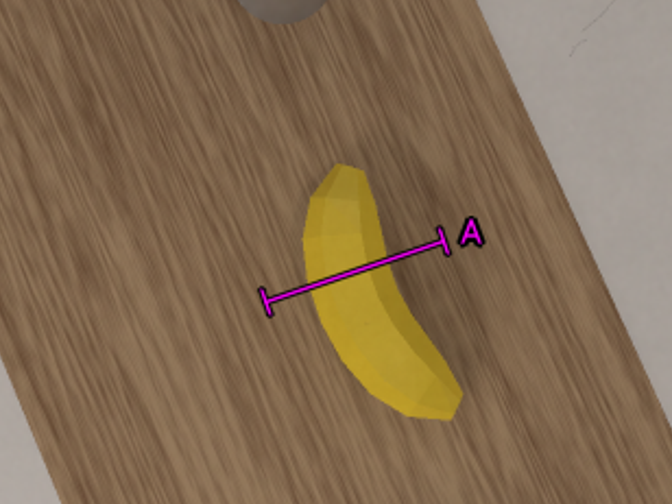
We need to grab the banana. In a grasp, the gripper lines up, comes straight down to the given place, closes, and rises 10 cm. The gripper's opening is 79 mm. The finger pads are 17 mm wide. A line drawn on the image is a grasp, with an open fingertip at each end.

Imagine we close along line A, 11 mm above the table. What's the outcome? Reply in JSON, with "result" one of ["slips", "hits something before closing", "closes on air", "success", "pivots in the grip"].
{"result": "success"}
